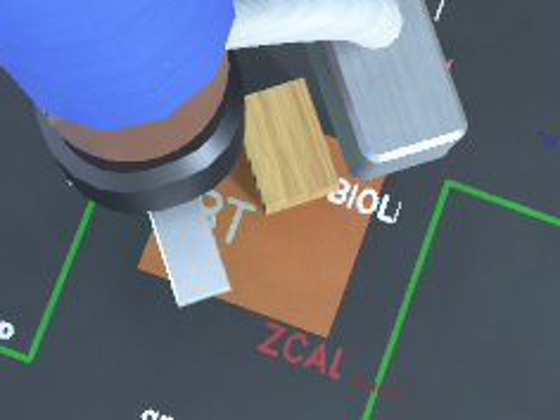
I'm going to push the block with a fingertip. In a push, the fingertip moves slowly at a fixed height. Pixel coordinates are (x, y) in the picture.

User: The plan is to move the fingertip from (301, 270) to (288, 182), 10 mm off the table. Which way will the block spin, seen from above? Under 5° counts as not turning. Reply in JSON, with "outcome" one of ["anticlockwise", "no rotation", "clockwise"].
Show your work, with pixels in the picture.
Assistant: In the picture, it goes mostly up.
The center of mass is at (284, 146).
The push's line passes through the center of mass.
Pushing up, through the center of mass, slides it with almost no turn.
Answer: {"outcome": "no rotation"}
